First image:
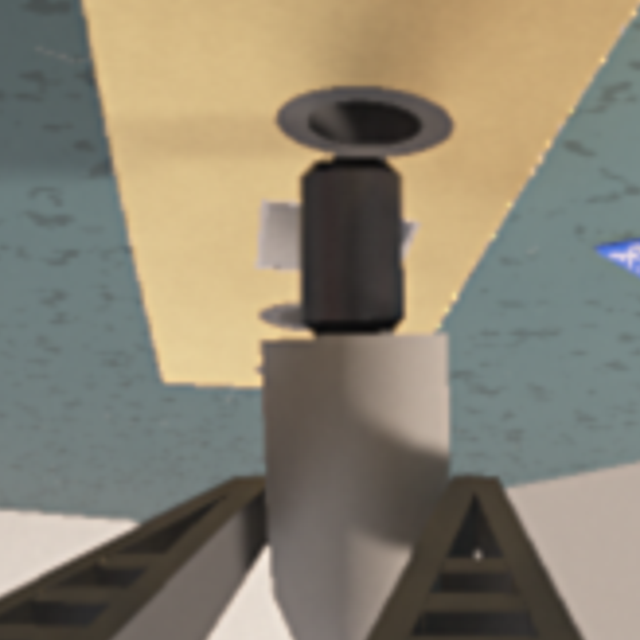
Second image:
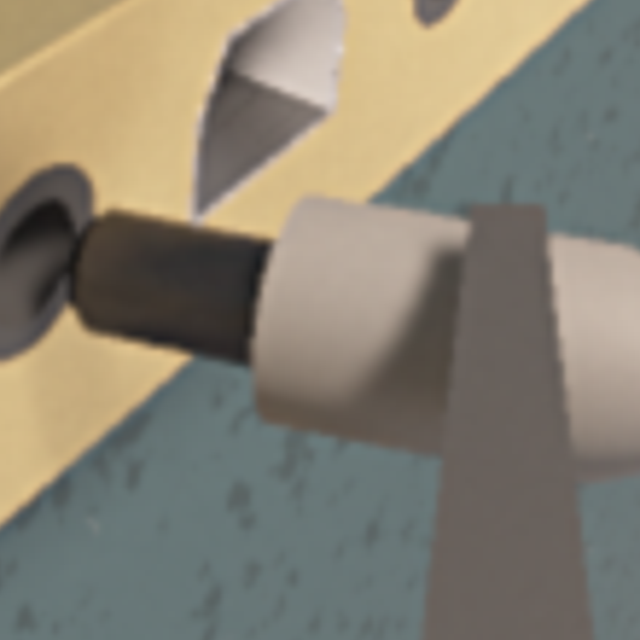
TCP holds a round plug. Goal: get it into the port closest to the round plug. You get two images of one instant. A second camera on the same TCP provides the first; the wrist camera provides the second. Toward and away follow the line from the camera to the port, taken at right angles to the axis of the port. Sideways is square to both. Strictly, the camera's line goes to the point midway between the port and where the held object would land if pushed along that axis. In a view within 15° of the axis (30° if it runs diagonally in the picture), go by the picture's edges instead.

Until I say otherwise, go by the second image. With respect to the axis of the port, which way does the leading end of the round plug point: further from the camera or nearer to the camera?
Nearer
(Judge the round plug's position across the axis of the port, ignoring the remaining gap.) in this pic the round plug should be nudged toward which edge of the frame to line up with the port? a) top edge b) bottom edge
b
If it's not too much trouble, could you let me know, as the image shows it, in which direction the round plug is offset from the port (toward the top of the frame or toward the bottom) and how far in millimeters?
Toward the top of the frame, 1 mm
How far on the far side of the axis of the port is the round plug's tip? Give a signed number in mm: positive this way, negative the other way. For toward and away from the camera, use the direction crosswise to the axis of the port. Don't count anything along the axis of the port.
3
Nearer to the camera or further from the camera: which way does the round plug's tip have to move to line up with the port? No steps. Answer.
Nearer
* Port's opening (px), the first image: (364, 123)
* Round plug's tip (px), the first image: (350, 161)
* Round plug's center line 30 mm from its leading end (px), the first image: (360, 538)
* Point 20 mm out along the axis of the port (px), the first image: (351, 372)
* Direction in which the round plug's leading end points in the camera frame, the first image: [-0.02, -1.00, -0.09]
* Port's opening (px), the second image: (31, 264)
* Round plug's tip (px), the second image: (84, 266)
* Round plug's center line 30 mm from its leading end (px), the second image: (542, 354)
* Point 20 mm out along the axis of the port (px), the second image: (299, 390)
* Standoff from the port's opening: 2 mm
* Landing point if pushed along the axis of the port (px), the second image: (57, 253)
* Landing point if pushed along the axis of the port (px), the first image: (352, 136)
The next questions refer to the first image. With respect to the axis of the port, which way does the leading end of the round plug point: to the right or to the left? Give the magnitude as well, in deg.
Left, 4 deg
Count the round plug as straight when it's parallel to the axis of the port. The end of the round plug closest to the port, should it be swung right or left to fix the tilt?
It should be swung right.
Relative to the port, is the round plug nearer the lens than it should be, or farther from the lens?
Farther
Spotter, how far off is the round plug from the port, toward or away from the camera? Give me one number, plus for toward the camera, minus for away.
-3 mm
